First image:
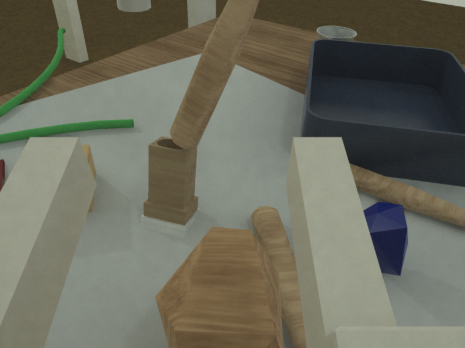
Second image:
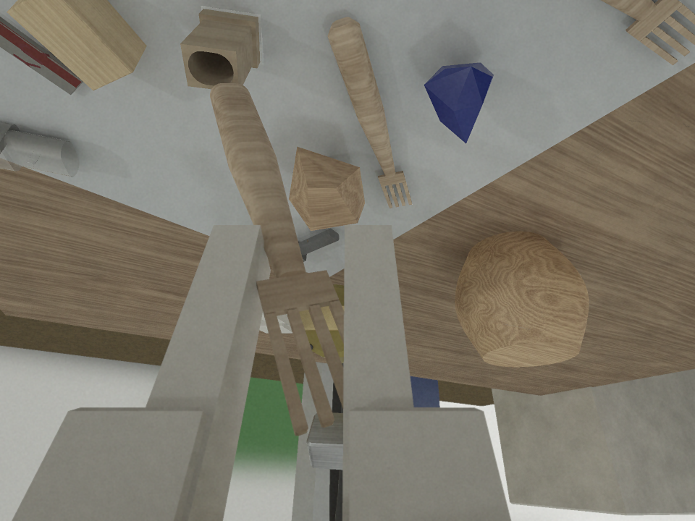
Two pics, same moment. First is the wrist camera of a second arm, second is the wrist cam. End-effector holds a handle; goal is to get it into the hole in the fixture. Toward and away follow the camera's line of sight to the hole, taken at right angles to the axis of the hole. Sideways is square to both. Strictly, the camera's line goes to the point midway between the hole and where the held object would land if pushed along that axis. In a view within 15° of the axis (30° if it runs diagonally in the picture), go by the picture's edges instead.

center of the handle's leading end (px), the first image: (181, 143)
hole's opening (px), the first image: (173, 144)
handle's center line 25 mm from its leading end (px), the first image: (198, 104)
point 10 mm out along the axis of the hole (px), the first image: (174, 127)
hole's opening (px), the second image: (211, 69)
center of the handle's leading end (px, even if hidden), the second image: (229, 92)
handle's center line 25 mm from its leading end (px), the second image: (238, 120)
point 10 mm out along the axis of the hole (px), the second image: (204, 78)
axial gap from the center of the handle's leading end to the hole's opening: 4 mm
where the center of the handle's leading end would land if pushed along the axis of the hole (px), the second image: (231, 89)
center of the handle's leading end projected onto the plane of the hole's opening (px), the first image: (181, 150)
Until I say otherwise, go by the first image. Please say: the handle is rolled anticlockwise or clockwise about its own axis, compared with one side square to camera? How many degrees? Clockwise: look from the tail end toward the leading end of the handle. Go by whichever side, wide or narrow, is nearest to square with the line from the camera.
16 degrees clockwise
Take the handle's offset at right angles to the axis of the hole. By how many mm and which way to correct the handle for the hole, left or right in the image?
4 mm left
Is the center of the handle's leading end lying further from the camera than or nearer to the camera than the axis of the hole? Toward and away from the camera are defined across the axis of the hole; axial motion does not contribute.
nearer
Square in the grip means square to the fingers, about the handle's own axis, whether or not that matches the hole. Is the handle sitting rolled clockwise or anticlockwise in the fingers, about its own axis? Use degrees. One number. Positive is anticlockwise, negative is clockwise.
-10
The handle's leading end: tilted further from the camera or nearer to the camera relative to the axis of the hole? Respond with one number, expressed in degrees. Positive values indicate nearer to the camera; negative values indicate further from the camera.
-8
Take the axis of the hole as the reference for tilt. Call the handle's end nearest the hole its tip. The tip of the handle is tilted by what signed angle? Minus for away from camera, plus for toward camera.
-8°
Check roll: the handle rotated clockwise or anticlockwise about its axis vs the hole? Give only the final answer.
clockwise
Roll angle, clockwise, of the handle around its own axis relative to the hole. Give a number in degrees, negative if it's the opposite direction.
2
